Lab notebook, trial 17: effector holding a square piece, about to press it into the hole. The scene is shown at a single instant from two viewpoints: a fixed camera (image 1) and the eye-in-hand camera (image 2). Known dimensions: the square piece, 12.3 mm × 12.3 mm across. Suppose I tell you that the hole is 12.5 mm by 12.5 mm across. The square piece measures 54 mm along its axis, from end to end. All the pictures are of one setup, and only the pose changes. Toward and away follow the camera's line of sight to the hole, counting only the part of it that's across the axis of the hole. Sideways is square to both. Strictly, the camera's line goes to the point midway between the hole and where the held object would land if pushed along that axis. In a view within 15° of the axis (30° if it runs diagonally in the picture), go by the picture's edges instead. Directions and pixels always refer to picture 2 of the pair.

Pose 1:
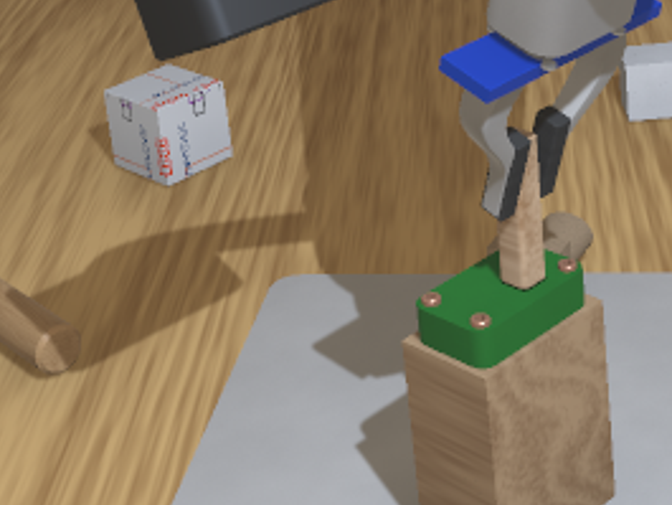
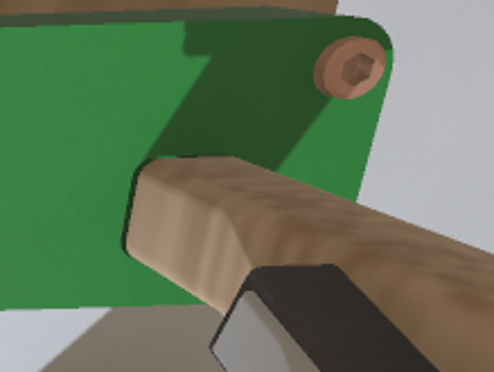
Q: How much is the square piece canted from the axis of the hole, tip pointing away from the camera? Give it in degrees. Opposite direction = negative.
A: -1
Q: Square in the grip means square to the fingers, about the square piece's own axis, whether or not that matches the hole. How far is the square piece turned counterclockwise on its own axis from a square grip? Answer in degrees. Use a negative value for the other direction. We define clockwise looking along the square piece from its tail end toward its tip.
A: 0
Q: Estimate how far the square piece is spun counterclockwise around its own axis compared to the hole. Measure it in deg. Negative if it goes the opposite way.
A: 0
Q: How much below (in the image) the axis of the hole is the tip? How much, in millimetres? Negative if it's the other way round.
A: 0

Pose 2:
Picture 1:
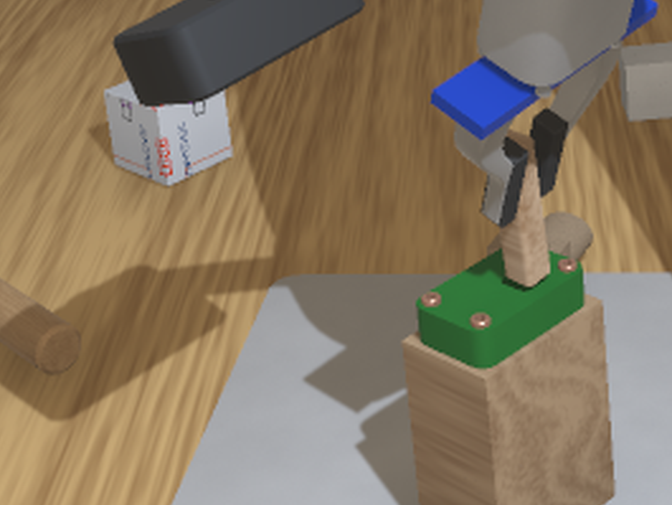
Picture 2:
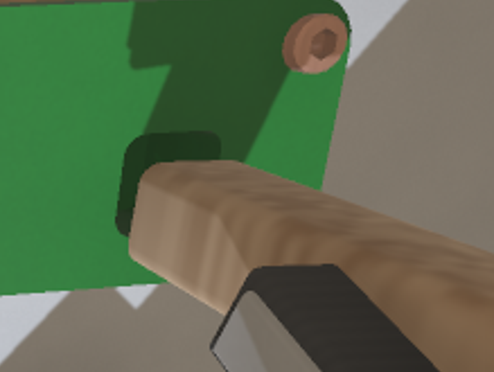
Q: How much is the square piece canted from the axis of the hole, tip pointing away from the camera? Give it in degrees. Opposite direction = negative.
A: 6
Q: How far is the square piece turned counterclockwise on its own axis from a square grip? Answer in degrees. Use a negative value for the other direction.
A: 0
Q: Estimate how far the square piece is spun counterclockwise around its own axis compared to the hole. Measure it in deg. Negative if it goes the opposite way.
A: 0
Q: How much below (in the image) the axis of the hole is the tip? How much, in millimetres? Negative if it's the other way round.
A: 2

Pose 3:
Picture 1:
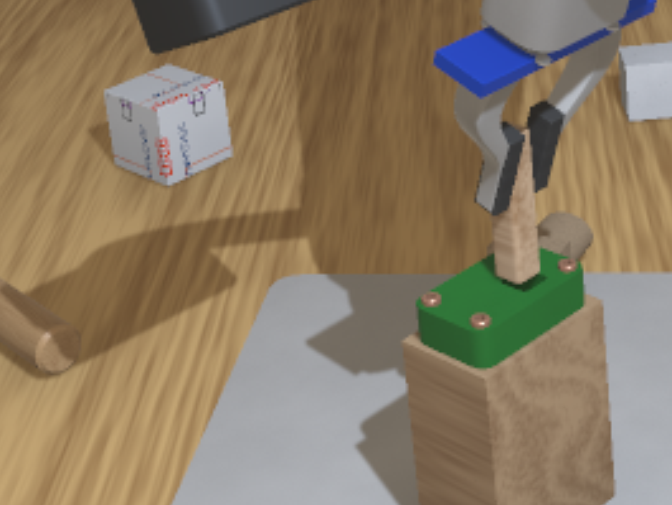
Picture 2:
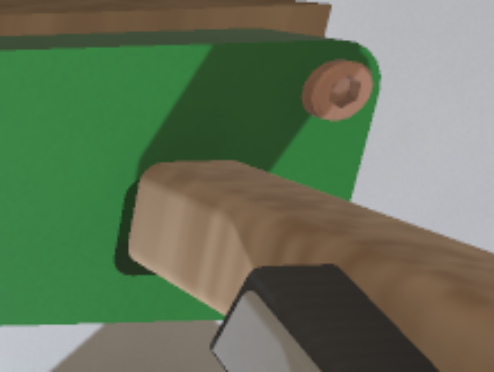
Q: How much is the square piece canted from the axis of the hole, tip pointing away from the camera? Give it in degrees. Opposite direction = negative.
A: 0
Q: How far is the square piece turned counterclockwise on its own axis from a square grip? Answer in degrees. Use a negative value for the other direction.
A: 0
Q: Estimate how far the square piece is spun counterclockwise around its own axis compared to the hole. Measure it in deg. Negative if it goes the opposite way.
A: 0
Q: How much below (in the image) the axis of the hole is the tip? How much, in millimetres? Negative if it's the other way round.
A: -2

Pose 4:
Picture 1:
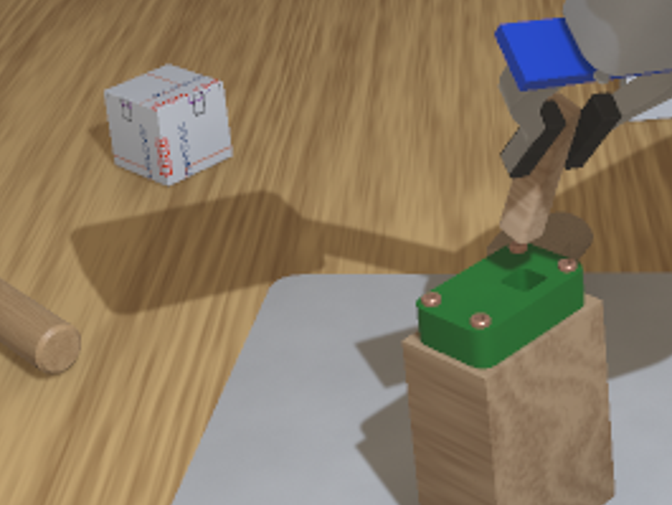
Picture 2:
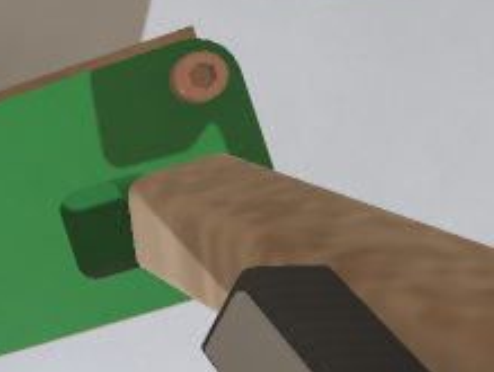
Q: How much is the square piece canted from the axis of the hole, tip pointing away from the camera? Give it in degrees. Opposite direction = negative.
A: -8
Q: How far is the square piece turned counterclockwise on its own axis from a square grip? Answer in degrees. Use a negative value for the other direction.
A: 17
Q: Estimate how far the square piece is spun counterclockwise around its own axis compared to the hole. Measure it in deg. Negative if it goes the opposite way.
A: -1
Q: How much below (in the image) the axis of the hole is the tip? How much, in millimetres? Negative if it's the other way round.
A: -1

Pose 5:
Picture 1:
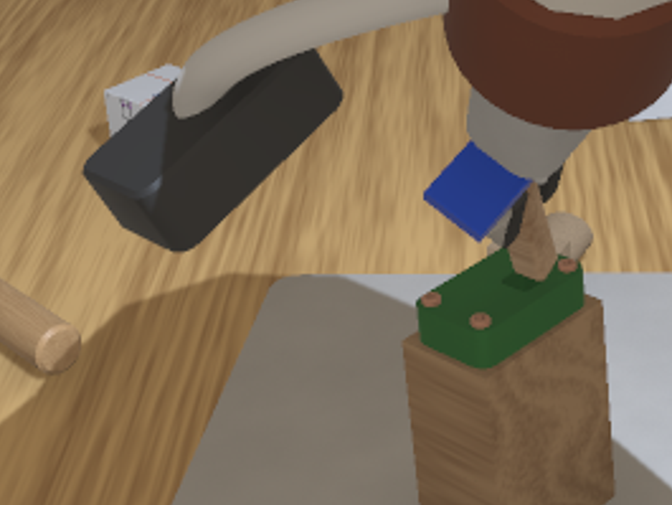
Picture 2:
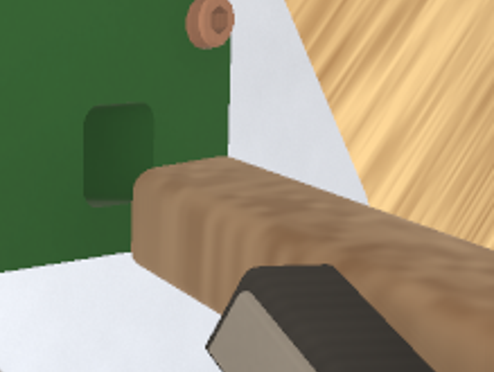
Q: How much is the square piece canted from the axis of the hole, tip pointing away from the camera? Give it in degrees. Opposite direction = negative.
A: 23
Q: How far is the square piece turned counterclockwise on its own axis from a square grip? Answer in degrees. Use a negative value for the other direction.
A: 8
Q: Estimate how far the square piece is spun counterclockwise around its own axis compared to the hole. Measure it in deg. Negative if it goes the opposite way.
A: 8
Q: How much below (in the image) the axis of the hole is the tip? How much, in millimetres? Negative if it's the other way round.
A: 7

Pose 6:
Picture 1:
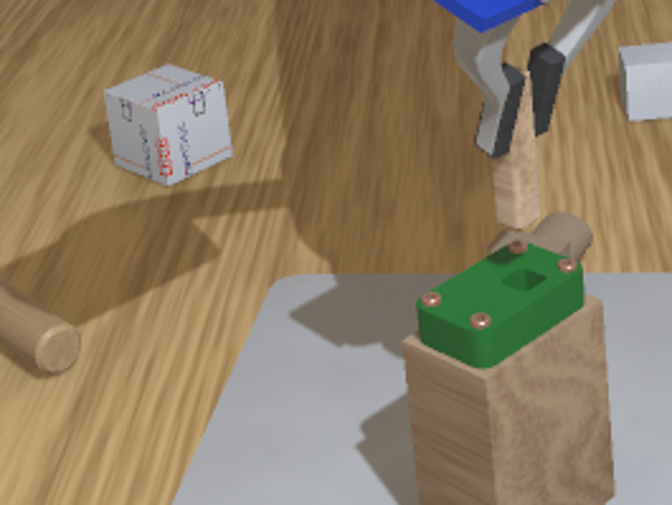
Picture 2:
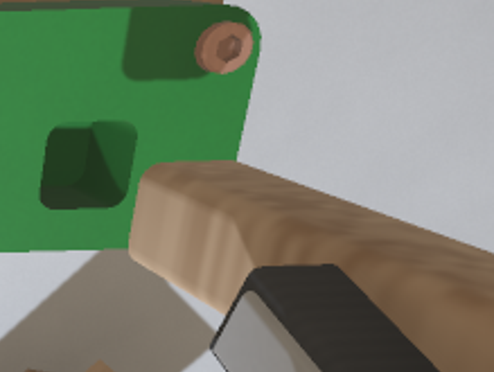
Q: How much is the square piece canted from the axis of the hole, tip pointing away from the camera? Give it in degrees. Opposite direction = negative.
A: 0
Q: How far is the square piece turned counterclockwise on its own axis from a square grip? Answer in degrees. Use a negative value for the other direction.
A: 0
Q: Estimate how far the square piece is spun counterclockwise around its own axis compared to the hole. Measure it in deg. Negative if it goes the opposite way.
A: 0
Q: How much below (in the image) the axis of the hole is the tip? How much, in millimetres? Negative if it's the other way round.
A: 0
